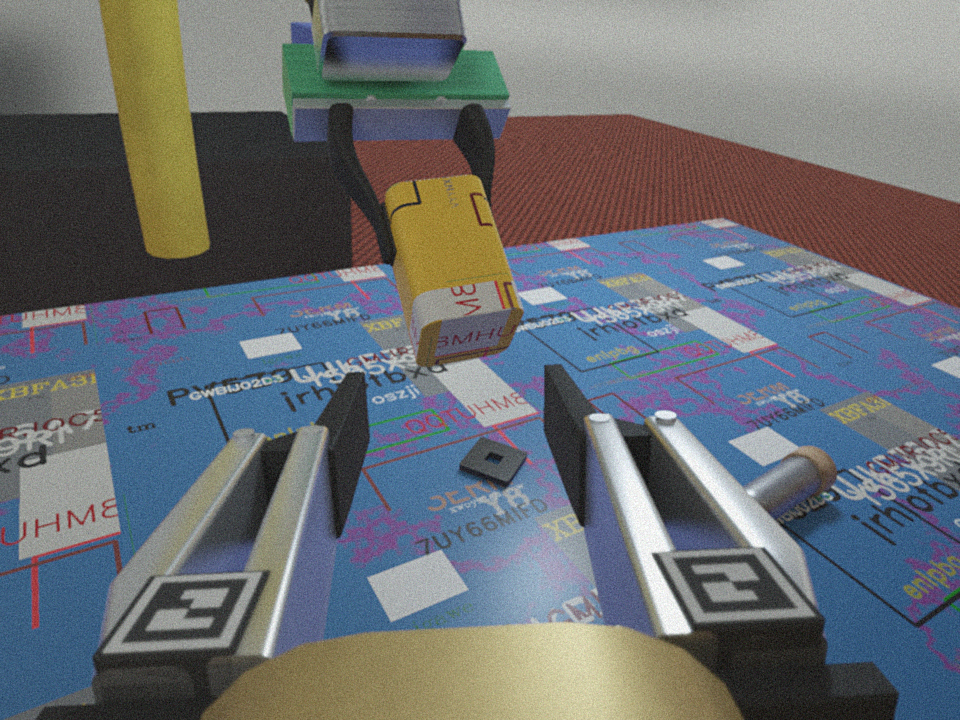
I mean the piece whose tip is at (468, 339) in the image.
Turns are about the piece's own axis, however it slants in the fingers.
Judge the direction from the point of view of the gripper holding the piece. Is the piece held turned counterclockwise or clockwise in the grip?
clockwise

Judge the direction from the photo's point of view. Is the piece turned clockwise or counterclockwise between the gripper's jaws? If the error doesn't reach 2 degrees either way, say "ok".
counterclockwise

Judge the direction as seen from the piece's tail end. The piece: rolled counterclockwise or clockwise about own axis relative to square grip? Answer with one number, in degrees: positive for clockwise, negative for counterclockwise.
+6.2
